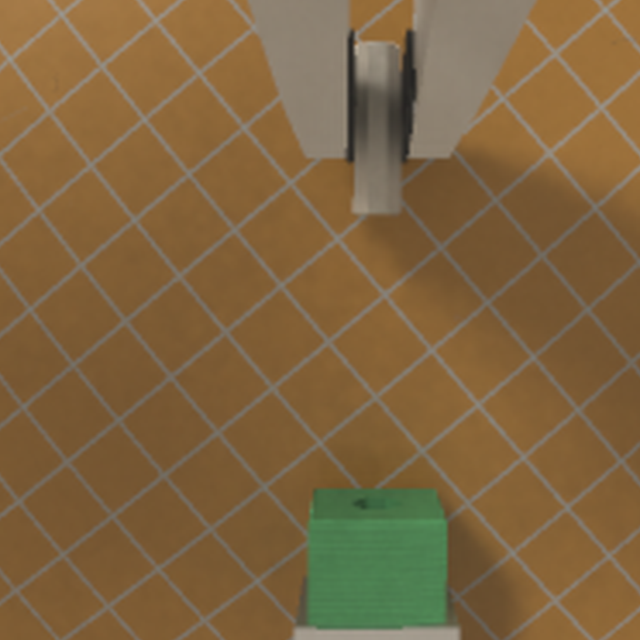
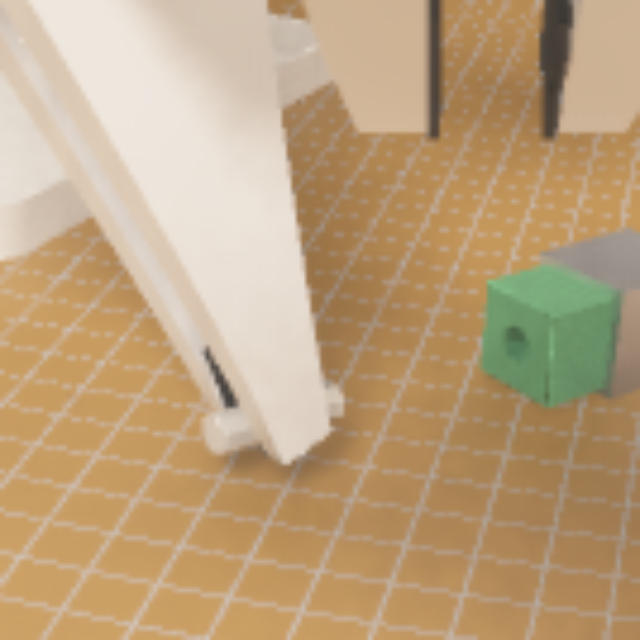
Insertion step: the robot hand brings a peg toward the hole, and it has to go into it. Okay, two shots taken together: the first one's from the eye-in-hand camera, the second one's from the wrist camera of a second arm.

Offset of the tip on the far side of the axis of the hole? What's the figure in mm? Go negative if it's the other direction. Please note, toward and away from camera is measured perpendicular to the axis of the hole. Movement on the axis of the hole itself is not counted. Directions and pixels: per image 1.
-0.5
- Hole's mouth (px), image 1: (376, 503)
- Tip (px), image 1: (376, 214)
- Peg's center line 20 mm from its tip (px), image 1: (377, 73)
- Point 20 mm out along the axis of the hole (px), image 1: (377, 365)
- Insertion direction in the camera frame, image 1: [0.00, 0.99, -0.10]
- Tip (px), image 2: (333, 398)
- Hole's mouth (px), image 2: (515, 344)
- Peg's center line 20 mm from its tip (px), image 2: (233, 429)
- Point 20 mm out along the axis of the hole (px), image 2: (431, 371)
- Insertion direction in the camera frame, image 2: [0.77, -0.15, 0.62]
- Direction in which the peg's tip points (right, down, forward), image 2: [0.77, -0.15, 0.61]
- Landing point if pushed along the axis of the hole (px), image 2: (516, 342)
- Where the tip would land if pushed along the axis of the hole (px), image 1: (376, 504)
